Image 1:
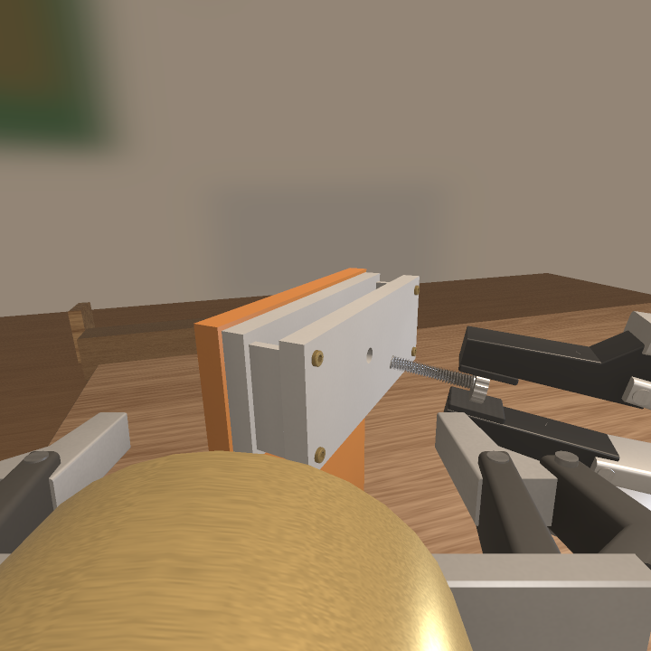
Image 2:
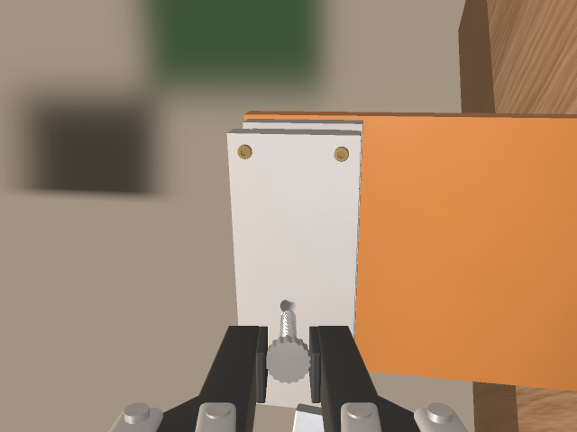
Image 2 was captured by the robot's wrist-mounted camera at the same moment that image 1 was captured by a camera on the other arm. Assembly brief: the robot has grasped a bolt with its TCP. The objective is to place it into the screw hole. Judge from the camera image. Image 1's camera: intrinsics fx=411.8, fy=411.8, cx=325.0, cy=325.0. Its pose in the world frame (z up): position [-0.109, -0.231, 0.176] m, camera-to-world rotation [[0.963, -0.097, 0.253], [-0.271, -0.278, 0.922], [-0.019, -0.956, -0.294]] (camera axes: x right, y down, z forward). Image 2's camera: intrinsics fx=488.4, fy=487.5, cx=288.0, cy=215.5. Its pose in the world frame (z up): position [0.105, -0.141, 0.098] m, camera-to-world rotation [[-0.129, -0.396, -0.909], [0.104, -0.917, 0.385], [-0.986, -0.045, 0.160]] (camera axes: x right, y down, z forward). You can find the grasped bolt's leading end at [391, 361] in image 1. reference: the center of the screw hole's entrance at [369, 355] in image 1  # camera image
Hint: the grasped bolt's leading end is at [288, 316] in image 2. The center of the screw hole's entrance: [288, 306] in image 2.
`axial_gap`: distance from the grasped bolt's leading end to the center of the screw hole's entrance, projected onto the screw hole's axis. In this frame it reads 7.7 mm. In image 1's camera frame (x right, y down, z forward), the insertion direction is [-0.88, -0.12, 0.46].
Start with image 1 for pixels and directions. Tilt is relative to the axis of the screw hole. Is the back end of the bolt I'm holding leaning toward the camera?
No.

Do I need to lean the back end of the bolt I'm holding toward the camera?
Yes.
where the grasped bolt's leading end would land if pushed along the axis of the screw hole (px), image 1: [370, 358]
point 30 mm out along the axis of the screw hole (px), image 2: [270, 361]
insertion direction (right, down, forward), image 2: [0.17, -0.35, 0.92]
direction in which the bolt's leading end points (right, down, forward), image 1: [-0.94, -0.23, 0.25]

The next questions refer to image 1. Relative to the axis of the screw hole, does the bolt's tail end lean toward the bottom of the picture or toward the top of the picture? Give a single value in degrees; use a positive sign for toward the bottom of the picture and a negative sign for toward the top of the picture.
4.8

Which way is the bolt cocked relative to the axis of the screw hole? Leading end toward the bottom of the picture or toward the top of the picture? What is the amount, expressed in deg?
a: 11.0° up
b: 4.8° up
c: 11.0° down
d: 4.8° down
b
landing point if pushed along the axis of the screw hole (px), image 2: [292, 304]

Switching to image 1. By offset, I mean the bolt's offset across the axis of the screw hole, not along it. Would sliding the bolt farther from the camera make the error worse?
Yes

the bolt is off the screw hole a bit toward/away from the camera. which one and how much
away, 1.3 mm
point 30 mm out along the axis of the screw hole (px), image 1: [457, 370]
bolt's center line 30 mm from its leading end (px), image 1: [481, 384]
